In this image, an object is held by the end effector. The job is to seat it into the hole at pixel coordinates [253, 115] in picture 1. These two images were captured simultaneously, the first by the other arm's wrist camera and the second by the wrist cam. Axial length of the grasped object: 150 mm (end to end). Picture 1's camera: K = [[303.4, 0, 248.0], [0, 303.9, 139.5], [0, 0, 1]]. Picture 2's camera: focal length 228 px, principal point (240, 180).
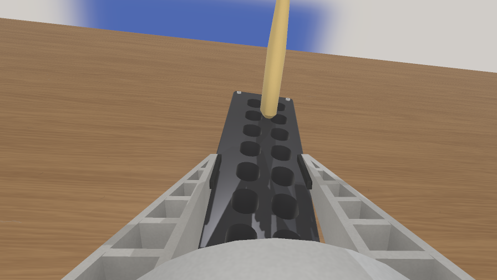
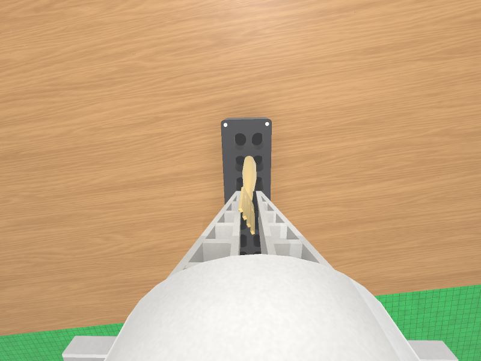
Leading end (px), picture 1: (267, 115)
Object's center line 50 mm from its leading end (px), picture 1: (275, 56)
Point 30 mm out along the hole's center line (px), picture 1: (258, 81)
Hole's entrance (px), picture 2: (240, 163)
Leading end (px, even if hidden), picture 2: (250, 161)
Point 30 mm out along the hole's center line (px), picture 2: (240, 170)
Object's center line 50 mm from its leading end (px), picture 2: (249, 173)
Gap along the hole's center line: 0.3 mm
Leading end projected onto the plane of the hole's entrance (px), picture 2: (250, 161)
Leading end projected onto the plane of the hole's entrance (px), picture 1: (267, 116)

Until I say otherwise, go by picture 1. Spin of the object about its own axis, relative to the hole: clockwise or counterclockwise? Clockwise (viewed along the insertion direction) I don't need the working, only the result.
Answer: Counterclockwise

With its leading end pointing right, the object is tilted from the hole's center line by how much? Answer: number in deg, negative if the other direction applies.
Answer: +2

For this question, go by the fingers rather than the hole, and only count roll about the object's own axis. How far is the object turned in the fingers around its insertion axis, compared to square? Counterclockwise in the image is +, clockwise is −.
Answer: 26°

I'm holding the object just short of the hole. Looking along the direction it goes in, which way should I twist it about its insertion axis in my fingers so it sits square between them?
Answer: Clockwise

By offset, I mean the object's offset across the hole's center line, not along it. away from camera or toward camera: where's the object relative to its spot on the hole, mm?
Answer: away from camera, 3.0 mm

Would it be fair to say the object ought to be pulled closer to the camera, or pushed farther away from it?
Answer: pulled

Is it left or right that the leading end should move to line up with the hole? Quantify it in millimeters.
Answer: Left, 11.7 mm
